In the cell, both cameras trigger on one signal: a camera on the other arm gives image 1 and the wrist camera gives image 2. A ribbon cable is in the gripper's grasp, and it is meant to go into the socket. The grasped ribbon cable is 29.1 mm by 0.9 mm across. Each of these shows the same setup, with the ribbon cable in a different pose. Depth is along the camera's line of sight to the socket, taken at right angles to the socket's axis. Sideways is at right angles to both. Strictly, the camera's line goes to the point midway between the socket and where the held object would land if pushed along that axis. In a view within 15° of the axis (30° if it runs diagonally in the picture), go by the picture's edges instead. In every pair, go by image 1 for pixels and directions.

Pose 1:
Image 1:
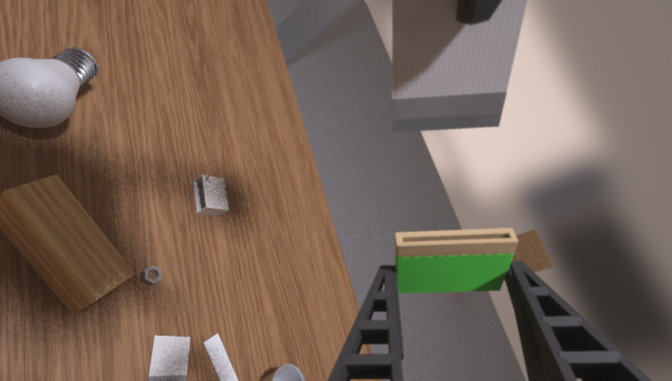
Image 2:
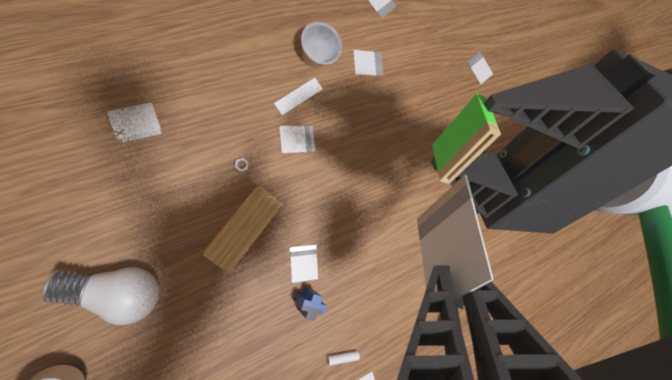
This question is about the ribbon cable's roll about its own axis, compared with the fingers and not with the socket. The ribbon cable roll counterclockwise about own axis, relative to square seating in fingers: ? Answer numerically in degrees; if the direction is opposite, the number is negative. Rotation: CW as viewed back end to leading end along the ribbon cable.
-29
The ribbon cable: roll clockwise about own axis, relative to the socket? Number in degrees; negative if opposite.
+1
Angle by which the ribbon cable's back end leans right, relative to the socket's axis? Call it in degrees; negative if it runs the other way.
0
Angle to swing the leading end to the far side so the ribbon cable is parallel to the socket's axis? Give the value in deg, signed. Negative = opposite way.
+1
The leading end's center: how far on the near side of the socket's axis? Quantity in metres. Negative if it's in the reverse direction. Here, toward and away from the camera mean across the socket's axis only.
-0.0162
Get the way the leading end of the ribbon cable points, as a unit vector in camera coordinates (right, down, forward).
[0.09, 0.77, 0.63]

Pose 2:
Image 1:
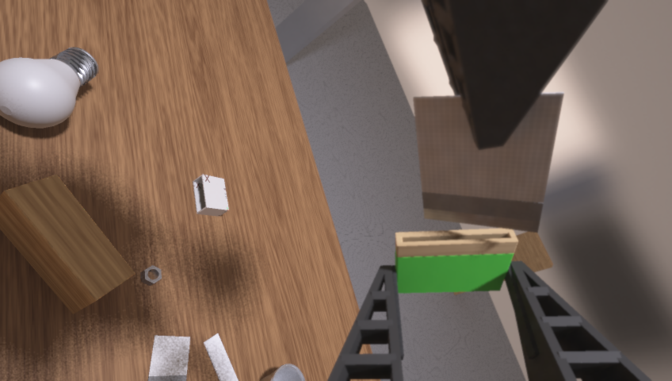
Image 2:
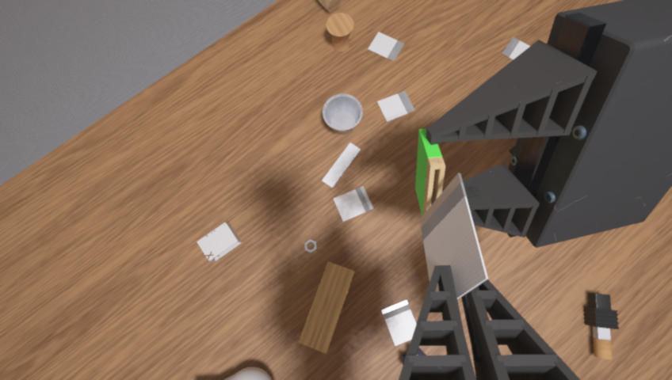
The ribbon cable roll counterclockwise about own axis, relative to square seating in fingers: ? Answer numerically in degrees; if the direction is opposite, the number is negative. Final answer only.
-22
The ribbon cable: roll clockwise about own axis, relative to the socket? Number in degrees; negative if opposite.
+22
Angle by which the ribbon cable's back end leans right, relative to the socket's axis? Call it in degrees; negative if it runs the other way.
-8
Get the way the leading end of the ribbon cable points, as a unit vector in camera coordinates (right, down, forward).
[0.21, 0.77, 0.60]

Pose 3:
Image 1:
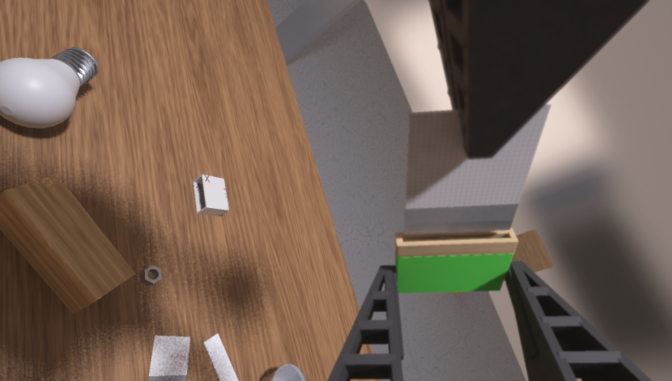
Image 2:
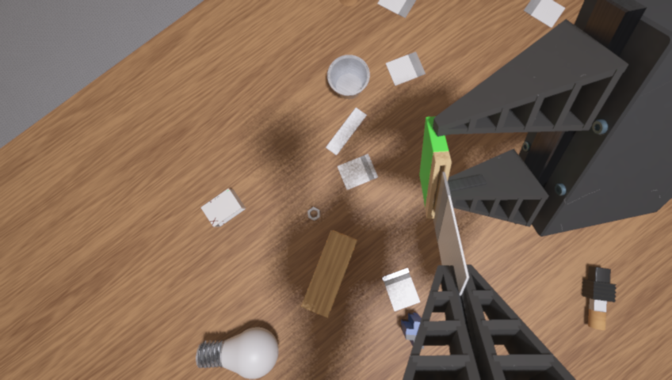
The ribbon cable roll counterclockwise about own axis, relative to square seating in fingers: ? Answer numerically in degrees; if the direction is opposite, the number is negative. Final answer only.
0
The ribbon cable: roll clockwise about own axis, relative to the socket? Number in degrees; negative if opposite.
0
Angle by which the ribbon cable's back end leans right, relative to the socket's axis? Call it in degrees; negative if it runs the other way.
0
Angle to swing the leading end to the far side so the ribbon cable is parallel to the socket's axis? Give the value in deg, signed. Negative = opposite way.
0
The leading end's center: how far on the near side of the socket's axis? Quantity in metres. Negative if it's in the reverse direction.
0.0000
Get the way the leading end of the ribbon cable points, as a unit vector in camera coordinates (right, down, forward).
[0.09, 0.76, 0.65]
